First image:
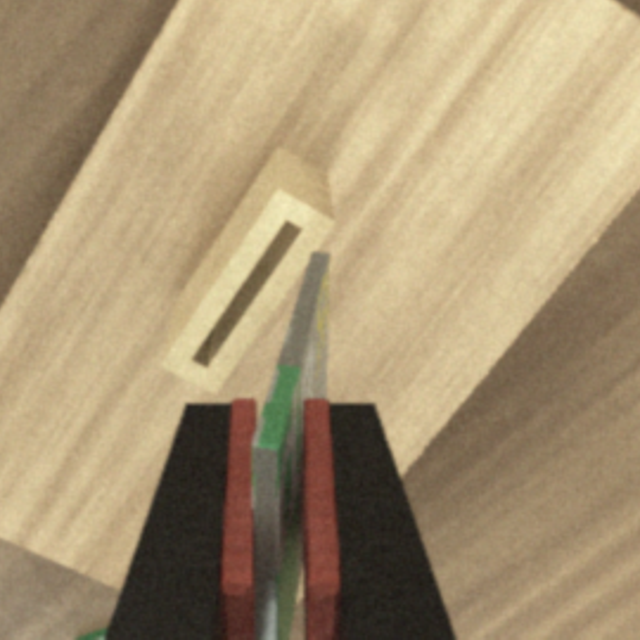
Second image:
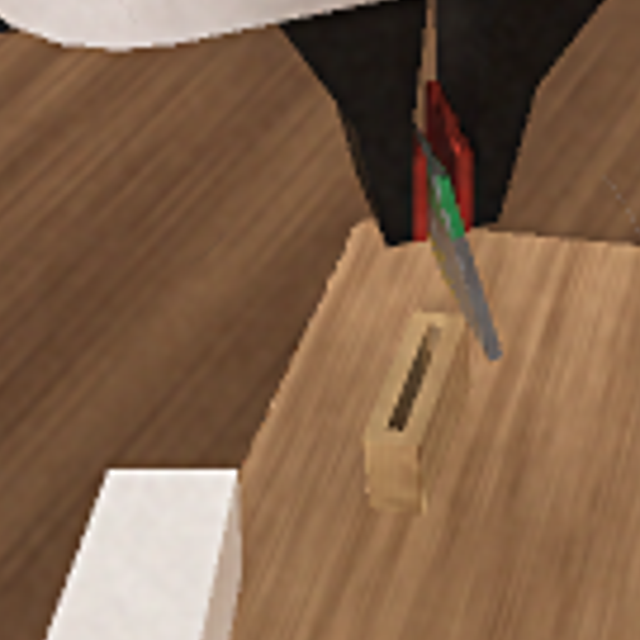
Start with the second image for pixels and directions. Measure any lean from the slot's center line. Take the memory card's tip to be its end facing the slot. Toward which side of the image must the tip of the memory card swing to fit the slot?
Left
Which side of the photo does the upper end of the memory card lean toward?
The left.
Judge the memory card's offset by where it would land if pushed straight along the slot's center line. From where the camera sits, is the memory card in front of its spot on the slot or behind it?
behind
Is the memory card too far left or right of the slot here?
right
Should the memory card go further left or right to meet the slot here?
left
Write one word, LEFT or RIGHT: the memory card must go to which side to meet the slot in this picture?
LEFT
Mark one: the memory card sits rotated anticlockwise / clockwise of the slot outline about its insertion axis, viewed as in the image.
anticlockwise
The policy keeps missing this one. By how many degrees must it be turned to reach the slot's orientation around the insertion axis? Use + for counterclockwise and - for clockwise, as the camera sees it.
-31°
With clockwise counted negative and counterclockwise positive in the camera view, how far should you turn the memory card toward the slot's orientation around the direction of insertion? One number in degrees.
-31°
